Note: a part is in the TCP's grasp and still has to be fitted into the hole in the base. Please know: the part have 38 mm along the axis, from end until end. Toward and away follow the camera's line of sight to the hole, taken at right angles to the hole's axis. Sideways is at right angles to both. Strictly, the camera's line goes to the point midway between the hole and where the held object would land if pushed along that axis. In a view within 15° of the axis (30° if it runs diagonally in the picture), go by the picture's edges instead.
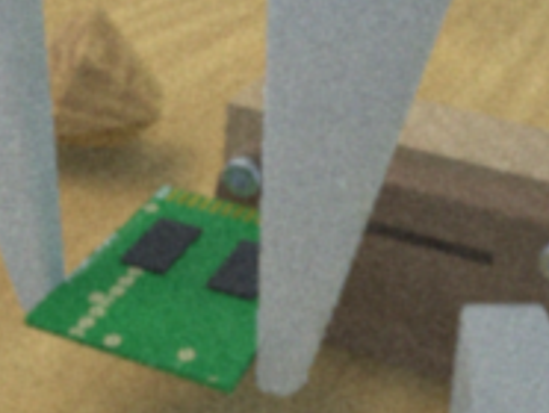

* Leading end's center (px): [248, 210]
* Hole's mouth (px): [394, 233]
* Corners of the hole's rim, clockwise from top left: [301, 201], [495, 253], [491, 266], [300, 213]
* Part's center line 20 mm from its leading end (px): [189, 277]
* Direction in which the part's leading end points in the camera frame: [0.40, -0.49, 0.78]
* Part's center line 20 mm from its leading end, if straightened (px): [193, 269]
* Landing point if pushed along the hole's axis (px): [256, 201]

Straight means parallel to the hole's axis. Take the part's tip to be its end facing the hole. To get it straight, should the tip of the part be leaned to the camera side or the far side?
Lean it 5° to the far side.

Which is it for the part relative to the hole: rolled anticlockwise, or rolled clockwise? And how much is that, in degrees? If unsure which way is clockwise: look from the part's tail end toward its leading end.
2° anticlockwise

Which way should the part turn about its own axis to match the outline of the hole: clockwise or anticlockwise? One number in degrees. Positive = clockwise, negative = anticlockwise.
2
